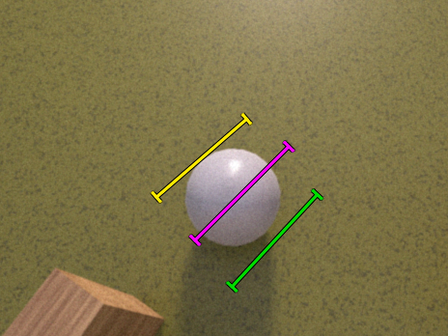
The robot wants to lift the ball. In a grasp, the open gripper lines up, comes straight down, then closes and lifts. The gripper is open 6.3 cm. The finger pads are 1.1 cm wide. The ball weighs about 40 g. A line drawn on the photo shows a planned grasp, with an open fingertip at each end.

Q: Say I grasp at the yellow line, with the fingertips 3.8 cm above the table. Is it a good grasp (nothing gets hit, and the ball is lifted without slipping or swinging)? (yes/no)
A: no
